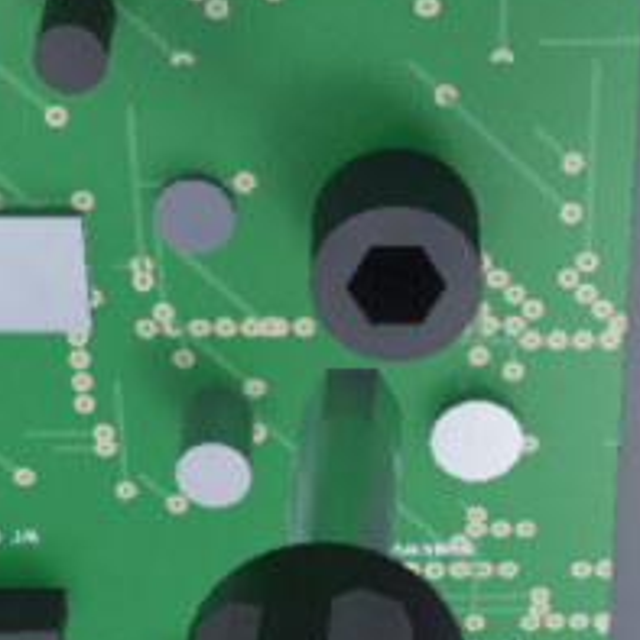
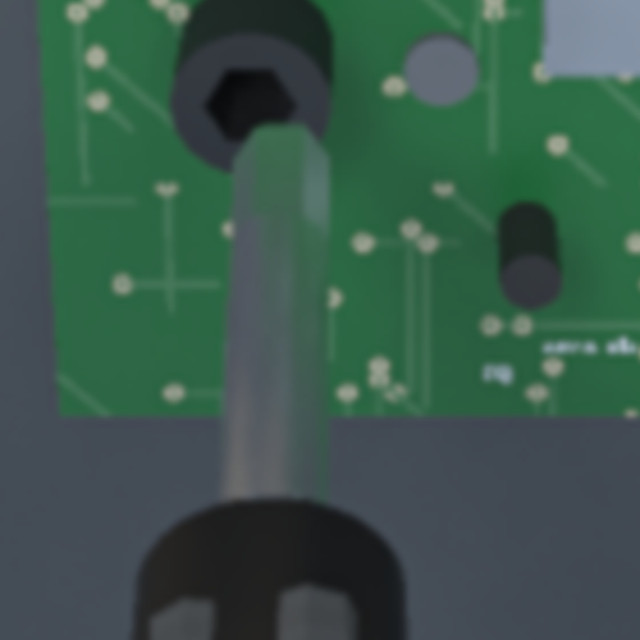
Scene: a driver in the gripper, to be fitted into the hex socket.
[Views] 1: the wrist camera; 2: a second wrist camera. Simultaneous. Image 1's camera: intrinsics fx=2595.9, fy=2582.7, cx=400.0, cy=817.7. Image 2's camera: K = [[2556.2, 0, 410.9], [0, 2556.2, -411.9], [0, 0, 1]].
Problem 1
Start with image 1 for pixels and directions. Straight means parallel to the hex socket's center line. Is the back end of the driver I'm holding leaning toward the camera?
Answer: Yes.
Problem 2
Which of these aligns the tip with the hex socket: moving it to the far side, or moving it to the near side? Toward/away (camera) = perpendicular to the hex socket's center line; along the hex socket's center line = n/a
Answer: Near side
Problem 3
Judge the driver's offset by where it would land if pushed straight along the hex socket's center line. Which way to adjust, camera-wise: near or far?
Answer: Near.
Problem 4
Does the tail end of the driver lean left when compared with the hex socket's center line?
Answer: Yes
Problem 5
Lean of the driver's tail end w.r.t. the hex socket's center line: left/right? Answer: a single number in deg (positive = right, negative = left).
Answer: -2
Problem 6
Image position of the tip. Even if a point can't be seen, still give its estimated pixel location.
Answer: (352,407)
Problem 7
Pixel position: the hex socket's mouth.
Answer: (396,286)
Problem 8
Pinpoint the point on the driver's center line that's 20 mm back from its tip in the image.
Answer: (340,527)
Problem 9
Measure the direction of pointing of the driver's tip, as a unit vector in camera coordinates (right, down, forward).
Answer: [0.02, -0.52, 0.86]
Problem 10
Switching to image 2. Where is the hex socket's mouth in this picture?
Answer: (250,106)
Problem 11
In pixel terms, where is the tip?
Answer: (282,155)
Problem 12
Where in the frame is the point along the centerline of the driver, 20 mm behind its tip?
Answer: (277,354)
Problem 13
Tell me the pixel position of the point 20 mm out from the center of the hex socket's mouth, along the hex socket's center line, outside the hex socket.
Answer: (233,251)
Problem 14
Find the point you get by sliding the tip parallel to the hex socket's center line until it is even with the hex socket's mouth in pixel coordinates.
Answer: (289,73)
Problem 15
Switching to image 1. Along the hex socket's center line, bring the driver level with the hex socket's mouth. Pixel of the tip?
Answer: (354,321)
